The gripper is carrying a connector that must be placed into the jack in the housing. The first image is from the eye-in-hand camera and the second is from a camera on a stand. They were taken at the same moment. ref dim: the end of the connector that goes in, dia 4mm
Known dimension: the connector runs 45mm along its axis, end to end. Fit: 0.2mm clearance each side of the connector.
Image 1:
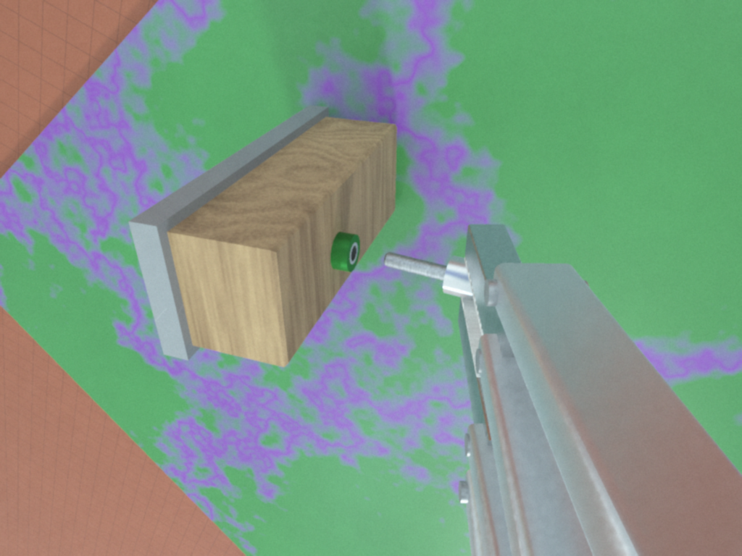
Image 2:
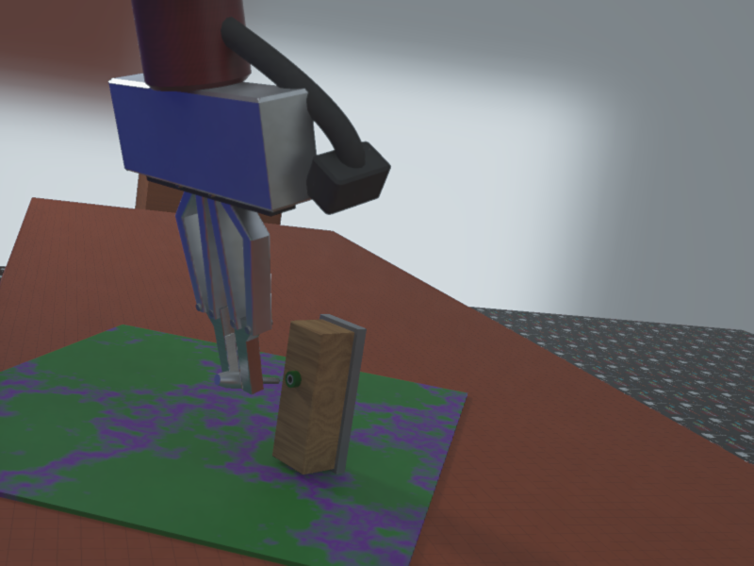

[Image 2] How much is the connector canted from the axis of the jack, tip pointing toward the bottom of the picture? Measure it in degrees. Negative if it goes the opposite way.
5.5
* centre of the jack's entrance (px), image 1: (353, 253)
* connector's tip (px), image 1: (385, 258)
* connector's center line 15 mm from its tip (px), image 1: (438, 271)
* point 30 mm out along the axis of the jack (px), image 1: (461, 271)
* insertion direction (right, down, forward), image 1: [-0.95, -0.17, 0.26]
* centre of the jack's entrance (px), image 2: (290, 379)
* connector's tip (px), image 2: (278, 380)
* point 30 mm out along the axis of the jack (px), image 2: (250, 383)
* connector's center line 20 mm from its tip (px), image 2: (251, 380)
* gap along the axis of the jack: 9.3 mm
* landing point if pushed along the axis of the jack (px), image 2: (290, 379)
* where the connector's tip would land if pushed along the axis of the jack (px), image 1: (353, 252)
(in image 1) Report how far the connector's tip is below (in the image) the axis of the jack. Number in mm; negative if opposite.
-0.1
